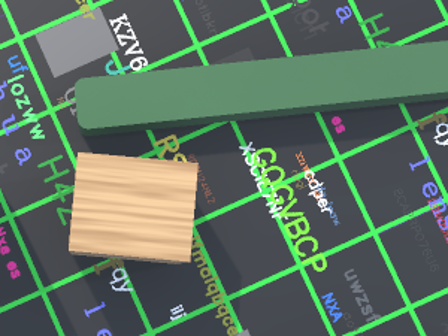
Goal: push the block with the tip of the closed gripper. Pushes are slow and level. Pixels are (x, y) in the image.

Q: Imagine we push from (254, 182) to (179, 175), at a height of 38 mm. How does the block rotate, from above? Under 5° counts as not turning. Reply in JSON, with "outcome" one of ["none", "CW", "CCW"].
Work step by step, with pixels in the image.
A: In the image, it goes mostly left.
The center of mass is at (130, 212).
The push's line passes above the center of mass.
Pushing left, above the center of mass, turns it counterclockwise.
Answer: {"outcome": "CCW"}
